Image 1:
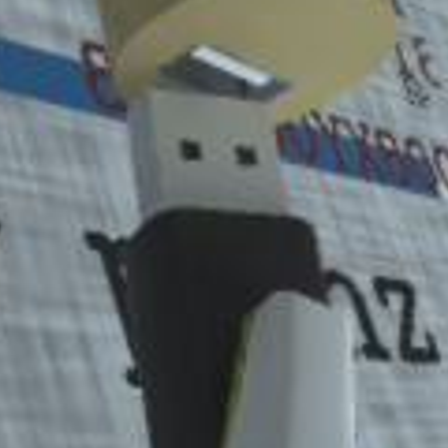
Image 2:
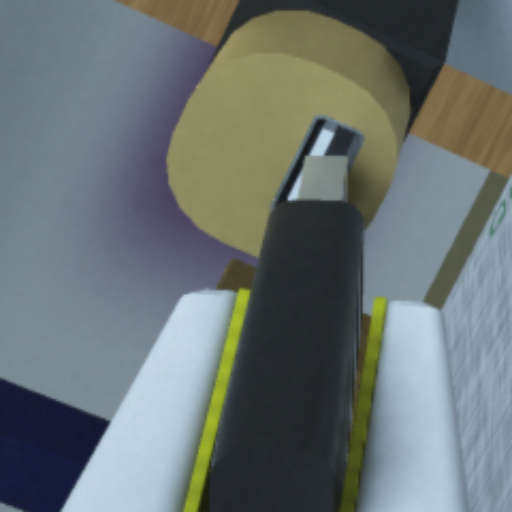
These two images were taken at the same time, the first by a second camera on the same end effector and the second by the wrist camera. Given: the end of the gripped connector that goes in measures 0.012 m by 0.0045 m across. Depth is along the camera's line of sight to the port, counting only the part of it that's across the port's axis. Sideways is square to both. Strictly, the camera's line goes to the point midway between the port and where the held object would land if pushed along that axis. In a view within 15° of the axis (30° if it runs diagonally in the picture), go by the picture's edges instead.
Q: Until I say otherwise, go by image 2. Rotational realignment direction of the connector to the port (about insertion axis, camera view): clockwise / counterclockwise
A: clockwise

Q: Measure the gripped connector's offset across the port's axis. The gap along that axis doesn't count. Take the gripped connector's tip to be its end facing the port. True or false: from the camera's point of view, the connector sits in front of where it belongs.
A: False

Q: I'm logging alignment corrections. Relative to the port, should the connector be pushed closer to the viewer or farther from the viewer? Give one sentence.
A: It should be pushed closer to the viewer.

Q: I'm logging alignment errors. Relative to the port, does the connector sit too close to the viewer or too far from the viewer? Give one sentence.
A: It sits too far from the viewer.

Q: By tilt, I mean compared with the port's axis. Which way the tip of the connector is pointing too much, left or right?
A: It points too much to the left.

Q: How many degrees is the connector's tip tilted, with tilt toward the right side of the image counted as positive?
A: -5°

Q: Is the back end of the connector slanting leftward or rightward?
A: It slants rightward.

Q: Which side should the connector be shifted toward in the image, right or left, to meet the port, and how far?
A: Left, 2.1 mm
